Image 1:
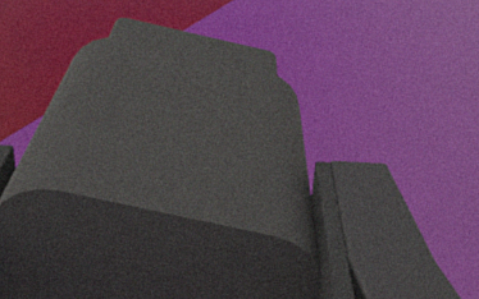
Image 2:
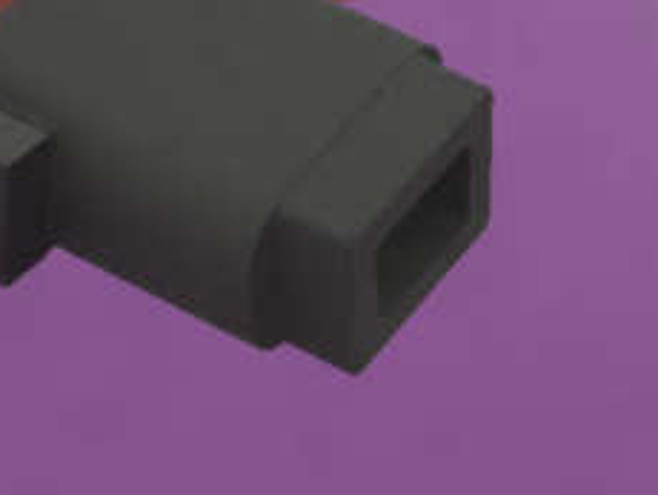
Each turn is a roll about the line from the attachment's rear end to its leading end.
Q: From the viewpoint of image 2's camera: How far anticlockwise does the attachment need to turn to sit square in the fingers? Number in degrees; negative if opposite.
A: -11

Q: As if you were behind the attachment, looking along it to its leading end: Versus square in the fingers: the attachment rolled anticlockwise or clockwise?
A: Clockwise

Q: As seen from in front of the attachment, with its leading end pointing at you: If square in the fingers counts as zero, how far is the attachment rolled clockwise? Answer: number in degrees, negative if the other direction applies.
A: -11

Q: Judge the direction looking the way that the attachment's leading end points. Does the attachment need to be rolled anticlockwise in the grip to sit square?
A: Yes
